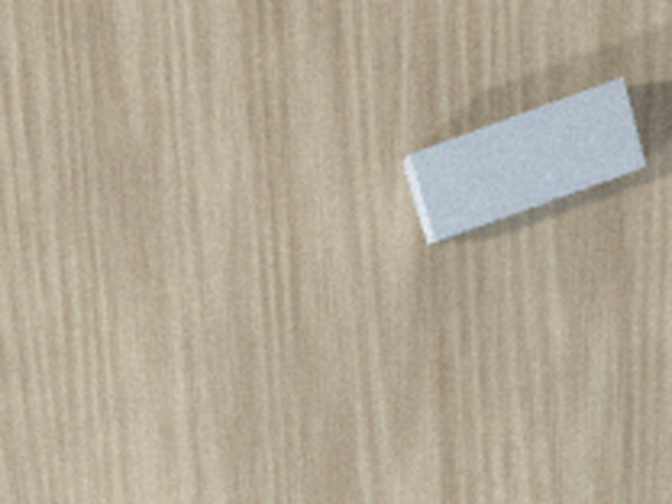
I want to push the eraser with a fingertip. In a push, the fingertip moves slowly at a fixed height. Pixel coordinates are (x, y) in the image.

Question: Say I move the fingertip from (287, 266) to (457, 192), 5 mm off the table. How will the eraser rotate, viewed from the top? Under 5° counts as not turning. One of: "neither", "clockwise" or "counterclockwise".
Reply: neither
